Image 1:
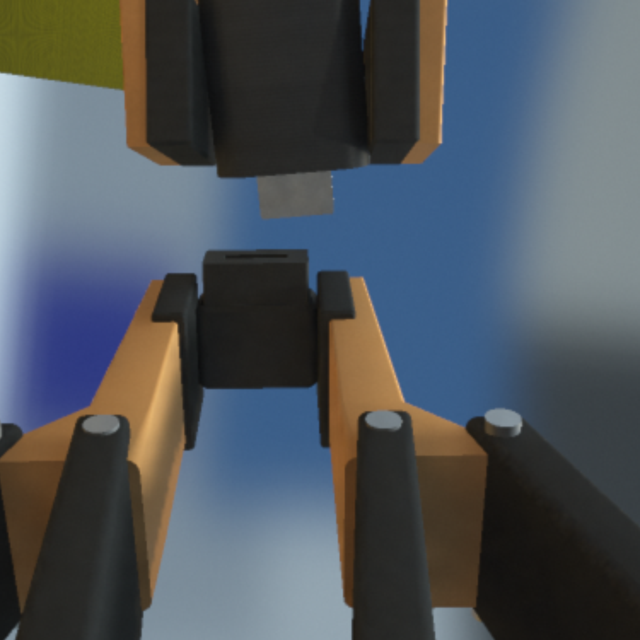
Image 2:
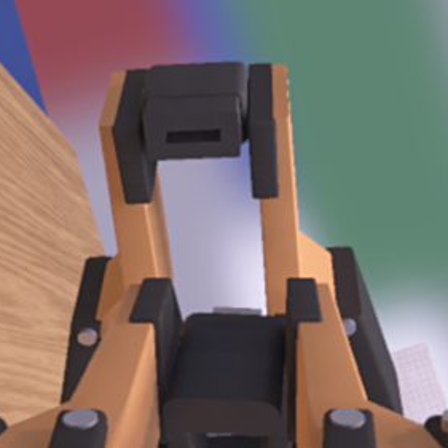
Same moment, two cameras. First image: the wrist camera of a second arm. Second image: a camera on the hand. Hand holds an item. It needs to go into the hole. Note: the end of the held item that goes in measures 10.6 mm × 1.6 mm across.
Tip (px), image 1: (297, 215)
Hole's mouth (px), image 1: (256, 256)
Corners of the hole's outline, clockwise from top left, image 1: (225, 254), (287, 254), (287, 257), (224, 258)
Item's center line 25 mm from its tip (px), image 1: (281, 36)
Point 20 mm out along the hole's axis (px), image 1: (253, 147)
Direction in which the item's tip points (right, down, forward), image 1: [0.09, 0.96, 0.28]
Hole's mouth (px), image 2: (192, 136)
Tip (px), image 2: (238, 310)
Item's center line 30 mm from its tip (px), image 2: (222, 409)
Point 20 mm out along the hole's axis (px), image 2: (185, 184)
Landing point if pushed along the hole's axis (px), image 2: (239, 271)
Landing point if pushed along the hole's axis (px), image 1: (298, 311)
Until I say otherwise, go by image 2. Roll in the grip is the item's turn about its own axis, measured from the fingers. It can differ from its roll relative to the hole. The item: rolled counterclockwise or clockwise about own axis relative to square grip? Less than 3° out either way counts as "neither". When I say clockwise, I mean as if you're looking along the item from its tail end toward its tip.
neither
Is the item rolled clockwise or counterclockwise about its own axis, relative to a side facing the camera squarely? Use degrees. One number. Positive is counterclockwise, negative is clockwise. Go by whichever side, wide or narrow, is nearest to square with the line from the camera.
8.2
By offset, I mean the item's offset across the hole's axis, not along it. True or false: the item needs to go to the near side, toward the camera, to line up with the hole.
True
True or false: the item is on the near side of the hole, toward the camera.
False
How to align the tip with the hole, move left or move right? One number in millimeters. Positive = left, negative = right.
12
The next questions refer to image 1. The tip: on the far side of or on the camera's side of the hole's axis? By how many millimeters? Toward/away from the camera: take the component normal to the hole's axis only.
Camera's side, 34 mm
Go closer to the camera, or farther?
Farther.
